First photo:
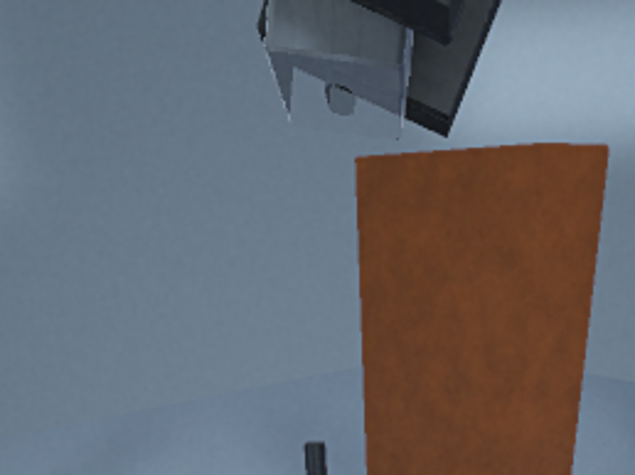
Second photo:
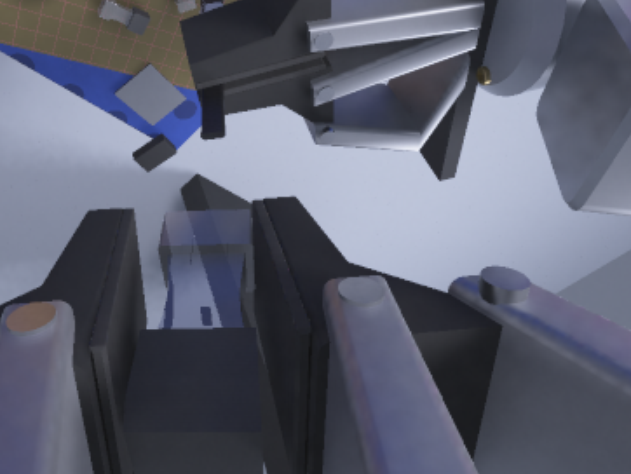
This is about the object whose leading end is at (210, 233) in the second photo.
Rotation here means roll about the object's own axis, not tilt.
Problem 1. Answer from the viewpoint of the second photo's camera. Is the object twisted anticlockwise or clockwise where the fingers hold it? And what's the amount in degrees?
Anticlockwise, 3°
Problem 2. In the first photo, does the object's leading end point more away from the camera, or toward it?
Toward
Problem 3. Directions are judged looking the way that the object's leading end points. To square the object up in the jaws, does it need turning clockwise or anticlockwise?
Clockwise
